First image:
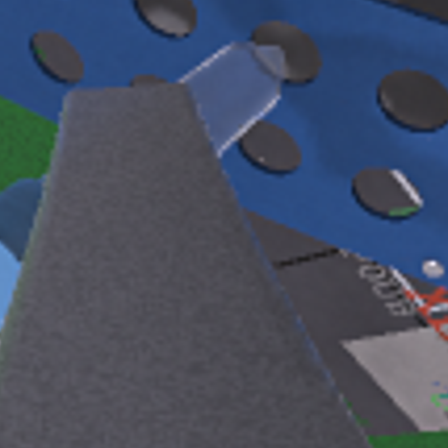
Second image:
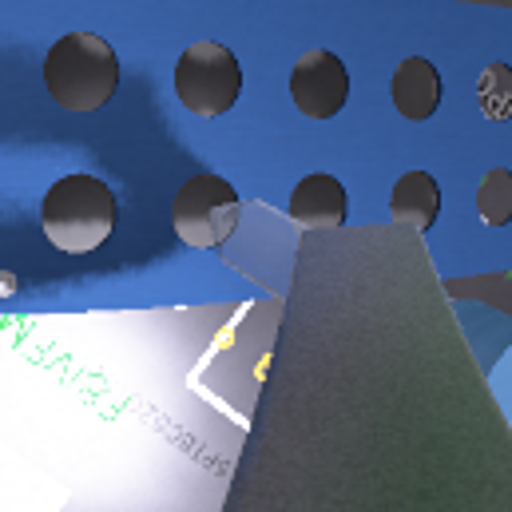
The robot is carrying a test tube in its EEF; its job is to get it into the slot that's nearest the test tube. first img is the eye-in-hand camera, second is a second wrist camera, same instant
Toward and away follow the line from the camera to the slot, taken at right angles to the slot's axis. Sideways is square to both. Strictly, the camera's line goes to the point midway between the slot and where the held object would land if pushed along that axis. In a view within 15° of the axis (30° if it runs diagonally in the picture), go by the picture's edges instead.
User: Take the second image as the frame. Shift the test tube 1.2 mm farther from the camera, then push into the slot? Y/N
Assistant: No. That move goes the wrong way. Swing the test tube's back end 10.6° up in the image and 6.8° closer to the camera, pivoting on its tip. Move the test tube 1.2 mm closer to the camera. Then slide it straight in.
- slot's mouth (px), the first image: (284, 54)
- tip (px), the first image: (276, 54)
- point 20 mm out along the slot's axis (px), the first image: (232, 125)
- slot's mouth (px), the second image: (206, 211)
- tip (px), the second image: (215, 215)
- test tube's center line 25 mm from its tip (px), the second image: (294, 262)
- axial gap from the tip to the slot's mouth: 1.4 mm
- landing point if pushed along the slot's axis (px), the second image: (212, 214)
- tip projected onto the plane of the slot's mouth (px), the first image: (279, 49)
